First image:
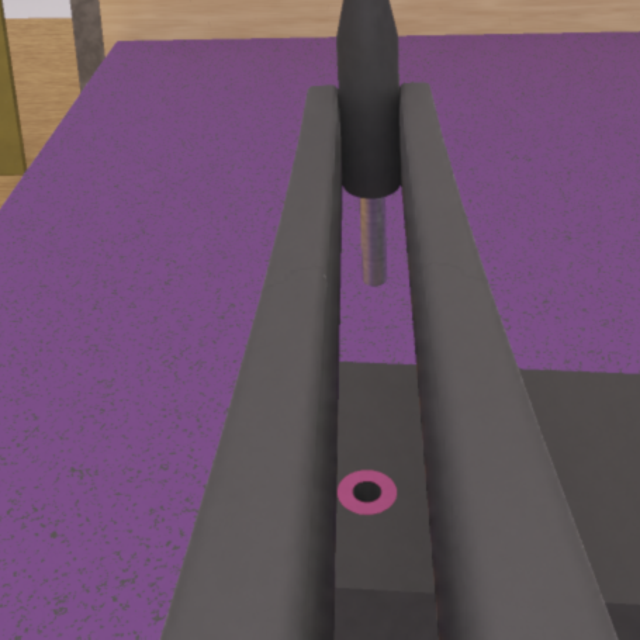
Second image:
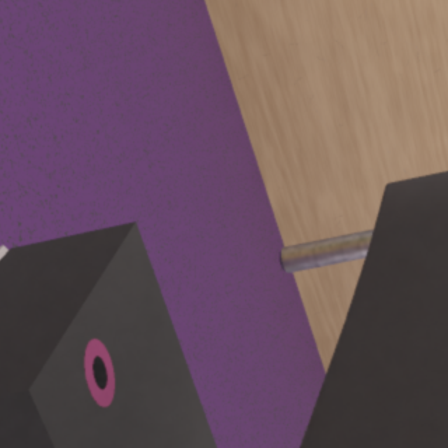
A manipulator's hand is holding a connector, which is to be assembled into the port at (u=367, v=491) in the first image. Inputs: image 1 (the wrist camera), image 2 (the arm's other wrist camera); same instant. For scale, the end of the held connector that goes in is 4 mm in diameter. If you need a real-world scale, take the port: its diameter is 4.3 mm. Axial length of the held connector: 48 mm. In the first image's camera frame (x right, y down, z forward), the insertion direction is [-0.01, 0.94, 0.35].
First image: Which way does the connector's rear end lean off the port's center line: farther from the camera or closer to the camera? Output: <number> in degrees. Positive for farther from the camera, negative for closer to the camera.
-6
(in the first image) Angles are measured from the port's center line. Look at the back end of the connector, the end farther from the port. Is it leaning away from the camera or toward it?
Toward it
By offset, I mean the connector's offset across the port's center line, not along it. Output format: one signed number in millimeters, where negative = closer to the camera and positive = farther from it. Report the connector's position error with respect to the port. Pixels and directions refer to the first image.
22.4
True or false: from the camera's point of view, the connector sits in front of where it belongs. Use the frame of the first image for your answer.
False
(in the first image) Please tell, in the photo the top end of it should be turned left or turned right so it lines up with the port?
right
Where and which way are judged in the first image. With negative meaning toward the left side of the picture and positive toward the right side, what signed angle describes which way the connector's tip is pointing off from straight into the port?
+2°
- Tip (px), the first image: [375, 281]
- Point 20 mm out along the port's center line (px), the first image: [368, 375]
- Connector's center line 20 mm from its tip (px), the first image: [371, 172]
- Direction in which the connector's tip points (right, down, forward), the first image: [0.03, 0.89, 0.45]
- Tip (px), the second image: [282, 260]
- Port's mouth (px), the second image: [99, 372]
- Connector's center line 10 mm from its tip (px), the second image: [347, 247]
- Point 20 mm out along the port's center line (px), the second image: [258, 338]
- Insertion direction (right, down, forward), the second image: [-0.98, 0.21, -0.03]
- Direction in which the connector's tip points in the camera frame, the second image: [-0.98, 0.20, 0.09]
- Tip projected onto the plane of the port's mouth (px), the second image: [140, 291]
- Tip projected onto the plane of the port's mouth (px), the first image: [373, 392]
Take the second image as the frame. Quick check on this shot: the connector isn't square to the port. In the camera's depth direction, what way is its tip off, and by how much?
Away from the camera, 7°
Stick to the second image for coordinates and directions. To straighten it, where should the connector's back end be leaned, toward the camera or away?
It should be leaned away from the camera.
